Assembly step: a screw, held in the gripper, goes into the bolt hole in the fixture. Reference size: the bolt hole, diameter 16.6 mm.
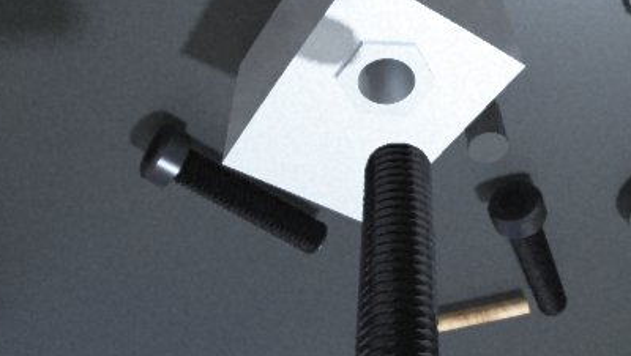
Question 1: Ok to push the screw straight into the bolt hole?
Not yet. Swing the screw's back end 3° right and 4° farther from the camera, pivoting on its tip. Move the screw 1 mm left and 5 mm farther from the camera. Then slide it straight in.
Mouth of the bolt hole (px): (386,81)
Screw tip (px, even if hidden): (398,166)
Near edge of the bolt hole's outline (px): (384,58)
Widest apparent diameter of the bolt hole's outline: 58 px
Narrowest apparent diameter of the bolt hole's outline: 46 px
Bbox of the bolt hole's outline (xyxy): [357, 58, 415, 104]
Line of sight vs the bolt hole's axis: 37°
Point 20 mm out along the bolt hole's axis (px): (389,127)
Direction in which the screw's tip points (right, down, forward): [0.06, -0.71, 0.71]
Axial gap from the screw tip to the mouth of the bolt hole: 41 mm
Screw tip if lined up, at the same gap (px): (393,182)
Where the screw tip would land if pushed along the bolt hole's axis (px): (389,66)
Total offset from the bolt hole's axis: 5 mm
